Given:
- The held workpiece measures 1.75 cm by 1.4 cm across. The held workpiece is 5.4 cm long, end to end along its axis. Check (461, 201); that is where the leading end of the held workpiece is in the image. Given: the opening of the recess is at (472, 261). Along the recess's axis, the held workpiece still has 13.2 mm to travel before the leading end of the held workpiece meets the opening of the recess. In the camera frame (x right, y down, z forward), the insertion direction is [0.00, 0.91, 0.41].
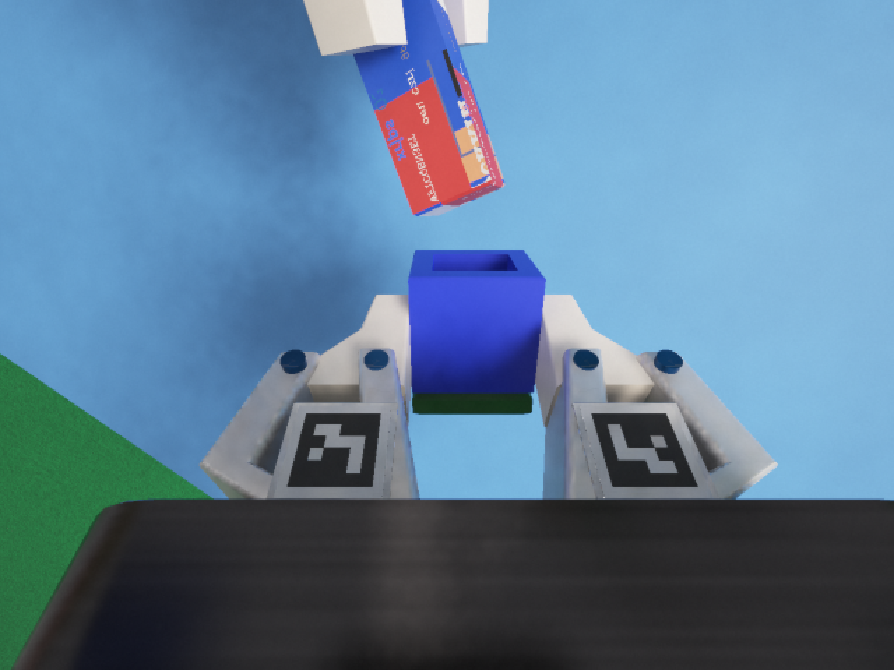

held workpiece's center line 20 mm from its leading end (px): (428, 108)
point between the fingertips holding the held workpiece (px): (411, 48)
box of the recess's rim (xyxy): [432, 253, 518, 270]
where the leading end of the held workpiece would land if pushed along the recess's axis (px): (460, 261)

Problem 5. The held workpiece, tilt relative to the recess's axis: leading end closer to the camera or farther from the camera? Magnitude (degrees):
15 degrees closer

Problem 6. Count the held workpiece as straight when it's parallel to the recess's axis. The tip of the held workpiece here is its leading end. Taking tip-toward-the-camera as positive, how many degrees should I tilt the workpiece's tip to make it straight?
-15 degrees

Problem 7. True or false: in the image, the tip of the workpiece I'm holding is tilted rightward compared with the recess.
True

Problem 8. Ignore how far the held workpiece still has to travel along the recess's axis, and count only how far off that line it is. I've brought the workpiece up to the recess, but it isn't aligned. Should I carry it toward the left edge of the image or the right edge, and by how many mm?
The right edge, 2.8 mm

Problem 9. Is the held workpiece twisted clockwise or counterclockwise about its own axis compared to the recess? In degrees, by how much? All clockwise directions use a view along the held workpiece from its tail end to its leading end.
17 degrees clockwise

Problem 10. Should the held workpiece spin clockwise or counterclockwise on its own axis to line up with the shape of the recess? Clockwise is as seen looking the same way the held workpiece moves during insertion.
counterclockwise
